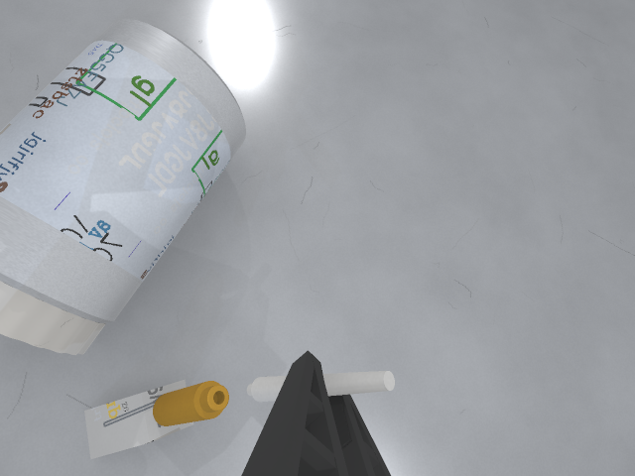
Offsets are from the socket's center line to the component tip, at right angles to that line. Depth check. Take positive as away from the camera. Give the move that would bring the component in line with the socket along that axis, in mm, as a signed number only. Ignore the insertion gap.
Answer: +1.2
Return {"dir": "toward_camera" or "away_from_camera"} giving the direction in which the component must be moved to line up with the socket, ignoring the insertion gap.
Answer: {"dir": "away_from_camera"}
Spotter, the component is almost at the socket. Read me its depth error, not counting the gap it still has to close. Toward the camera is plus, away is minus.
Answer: +1.2 mm
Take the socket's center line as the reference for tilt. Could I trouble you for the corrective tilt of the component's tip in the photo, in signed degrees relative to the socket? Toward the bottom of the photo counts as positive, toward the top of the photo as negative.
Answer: +5.0°
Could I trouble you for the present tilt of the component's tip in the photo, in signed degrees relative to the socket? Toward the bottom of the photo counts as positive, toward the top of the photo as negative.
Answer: -5.0°
